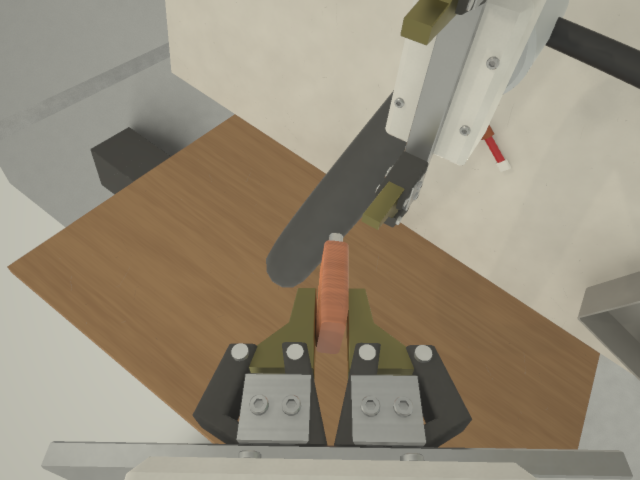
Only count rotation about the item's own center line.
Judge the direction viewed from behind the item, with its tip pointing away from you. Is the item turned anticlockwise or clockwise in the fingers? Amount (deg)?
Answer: Clockwise, 8.1°
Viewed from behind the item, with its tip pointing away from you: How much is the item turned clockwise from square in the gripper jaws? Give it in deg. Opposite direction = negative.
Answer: +8.1
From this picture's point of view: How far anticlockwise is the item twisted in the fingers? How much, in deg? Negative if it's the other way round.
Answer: -8.1
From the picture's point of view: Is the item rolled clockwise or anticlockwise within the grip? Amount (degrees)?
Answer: Clockwise, 8.1°
